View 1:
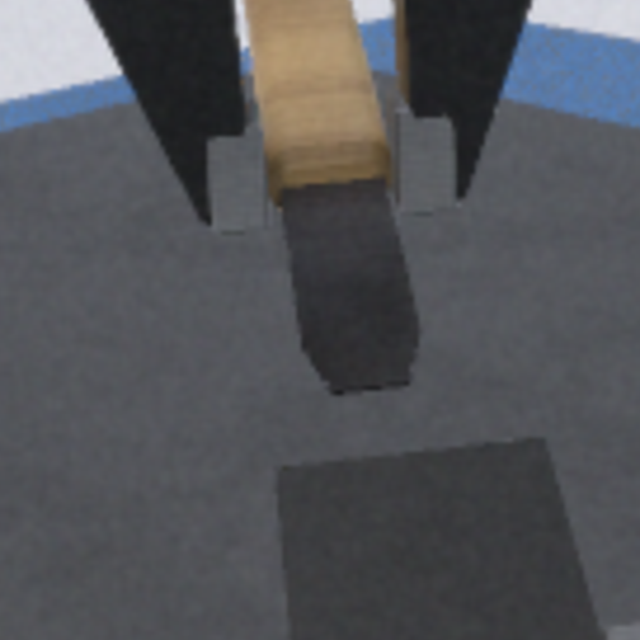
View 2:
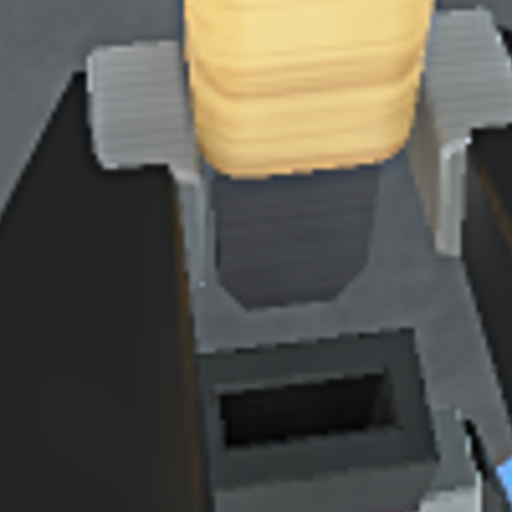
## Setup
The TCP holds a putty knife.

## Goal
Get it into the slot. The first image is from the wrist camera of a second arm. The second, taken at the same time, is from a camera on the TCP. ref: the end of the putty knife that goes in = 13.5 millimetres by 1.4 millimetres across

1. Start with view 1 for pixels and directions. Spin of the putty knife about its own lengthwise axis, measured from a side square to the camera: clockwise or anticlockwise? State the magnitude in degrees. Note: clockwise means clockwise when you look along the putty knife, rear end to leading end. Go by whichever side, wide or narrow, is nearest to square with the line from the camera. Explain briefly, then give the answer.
Across its leading end, its midline runs from (332, 393) to (409, 383)
Square to the camera, that would run from (332, 396) to (409, 381)
So it's rolled about 6° anticlockwise
Answer: 6 deg anticlockwise
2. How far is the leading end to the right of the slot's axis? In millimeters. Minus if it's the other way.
-2.0
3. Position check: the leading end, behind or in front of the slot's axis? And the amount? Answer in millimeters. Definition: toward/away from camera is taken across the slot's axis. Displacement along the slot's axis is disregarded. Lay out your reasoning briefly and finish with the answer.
View 1: leading end at (371, 388), slot at (409, 490)
View 2: leading end at (289, 302), slot at (305, 407)
Let g be the gap along the axis, d the offset away from view 1's camera, and s the offset to the right in view 1
s ≈ -2.0 mm
In view 1 it looks 11.4 mm out along the axis: 0.82 g - 0.57 d - 0.01 s = 11.4
In view 2 it looks 8.4 mm out along the axis: 0.27 g + 0.94 d + 0.22 s = 8.4
Solving: g = 17.0 mm, d = 4.5 mm
Answer: 4.5 mm behind
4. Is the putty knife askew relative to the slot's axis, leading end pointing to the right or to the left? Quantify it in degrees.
1 deg right
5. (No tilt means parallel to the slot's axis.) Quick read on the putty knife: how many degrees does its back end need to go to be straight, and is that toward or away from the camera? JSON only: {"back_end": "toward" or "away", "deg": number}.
{"back_end": "toward", "deg": 3}
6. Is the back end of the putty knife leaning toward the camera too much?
No
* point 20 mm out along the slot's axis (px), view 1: (381, 336)
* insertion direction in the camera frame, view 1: [0.14, 0.71, -0.69]
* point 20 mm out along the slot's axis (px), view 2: (315, 343)
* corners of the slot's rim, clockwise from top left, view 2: (218, 391), (383, 370), (393, 423), (224, 445)
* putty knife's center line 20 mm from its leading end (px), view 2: (294, 207)
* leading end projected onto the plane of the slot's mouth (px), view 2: (283, 359)
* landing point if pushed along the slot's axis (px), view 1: (393, 521)
